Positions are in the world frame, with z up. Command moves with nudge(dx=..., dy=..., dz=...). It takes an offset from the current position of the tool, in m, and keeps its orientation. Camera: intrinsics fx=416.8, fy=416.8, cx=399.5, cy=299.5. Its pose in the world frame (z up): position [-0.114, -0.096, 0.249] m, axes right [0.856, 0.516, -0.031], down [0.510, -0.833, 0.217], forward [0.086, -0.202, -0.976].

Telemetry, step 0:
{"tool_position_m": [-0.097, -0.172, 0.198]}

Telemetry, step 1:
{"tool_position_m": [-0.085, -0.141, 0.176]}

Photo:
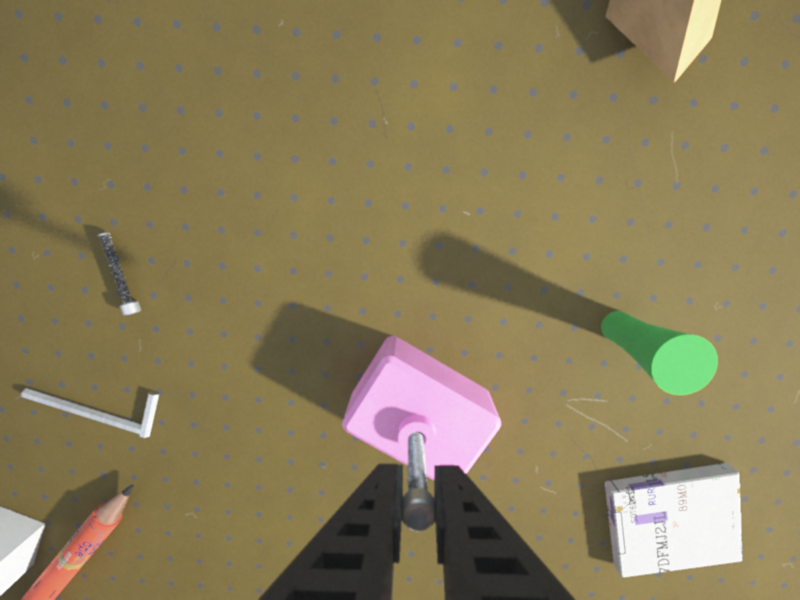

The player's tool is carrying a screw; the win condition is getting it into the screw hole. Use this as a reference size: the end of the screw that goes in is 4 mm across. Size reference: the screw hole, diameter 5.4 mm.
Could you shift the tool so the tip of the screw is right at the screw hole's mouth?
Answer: nudge(dx=0.010, dy=-0.015, dz=-0.030)
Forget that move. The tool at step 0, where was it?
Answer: [-0.097, -0.172, 0.198]
